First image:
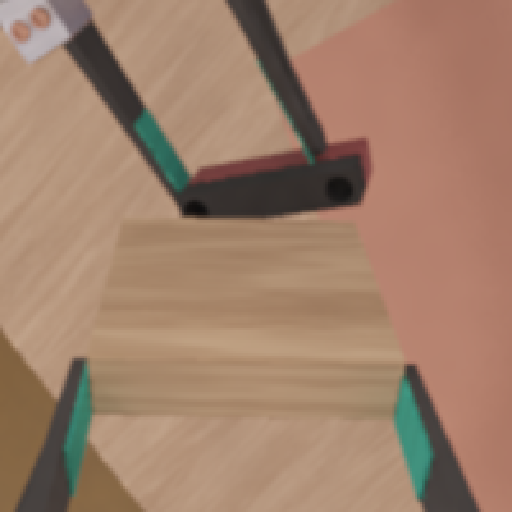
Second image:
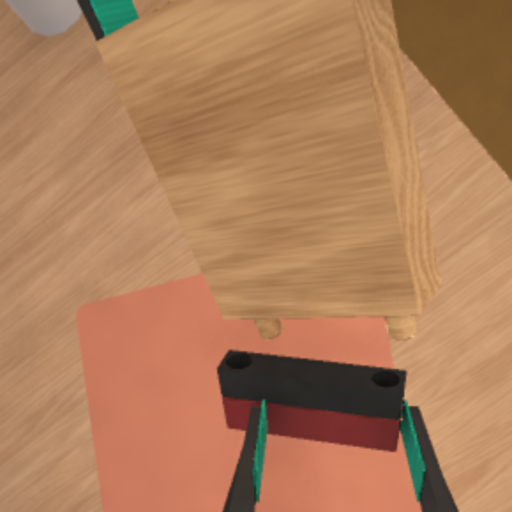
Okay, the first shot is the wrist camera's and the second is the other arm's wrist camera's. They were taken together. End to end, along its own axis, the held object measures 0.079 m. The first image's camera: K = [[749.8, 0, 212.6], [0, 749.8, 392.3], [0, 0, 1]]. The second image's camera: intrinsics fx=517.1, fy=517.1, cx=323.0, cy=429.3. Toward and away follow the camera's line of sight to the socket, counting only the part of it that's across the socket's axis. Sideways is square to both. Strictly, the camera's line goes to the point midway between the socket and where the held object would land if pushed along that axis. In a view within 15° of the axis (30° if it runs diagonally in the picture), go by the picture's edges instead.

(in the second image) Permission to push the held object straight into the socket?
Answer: No. Swing the held object's rear end 17 degrees to the right and 4 degrees toward the viewer, pivoting on its tip. Twist it 17 degrees anticlockwise, as seen from its rear end. Move the held object 6.4 mm to the left and 1.0 mm toward the viewer. Then guide it straight in.
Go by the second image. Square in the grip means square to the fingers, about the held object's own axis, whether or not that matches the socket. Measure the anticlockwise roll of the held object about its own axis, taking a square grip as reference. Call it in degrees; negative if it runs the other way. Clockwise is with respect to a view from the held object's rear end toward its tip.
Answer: 0
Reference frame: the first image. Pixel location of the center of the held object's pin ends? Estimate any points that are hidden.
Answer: (237, 230)
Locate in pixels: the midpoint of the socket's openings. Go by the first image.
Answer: (264, 201)
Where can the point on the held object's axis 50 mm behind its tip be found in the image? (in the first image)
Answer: (241, 318)
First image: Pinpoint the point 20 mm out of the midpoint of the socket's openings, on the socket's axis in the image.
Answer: (246, 233)
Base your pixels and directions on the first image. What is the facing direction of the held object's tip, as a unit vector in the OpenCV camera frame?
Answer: [0.01, -0.59, 0.81]
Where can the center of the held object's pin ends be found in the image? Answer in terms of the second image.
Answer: (332, 334)
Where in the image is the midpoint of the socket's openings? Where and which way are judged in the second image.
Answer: (311, 370)
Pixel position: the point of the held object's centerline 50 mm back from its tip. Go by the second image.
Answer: (269, 142)
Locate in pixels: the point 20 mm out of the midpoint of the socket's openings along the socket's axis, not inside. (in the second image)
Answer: (309, 309)
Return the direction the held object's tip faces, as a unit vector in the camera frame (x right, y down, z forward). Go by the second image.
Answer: [0.30, 0.76, 0.58]
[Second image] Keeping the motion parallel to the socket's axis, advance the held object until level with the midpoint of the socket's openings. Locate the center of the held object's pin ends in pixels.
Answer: (332, 367)
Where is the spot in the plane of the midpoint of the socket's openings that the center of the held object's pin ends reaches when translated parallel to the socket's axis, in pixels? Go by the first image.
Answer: (247, 212)
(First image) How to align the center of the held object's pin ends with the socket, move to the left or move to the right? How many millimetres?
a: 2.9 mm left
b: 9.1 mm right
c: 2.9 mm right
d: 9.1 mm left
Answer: c
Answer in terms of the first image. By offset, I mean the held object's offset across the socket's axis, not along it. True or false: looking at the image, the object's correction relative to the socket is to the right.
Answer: True
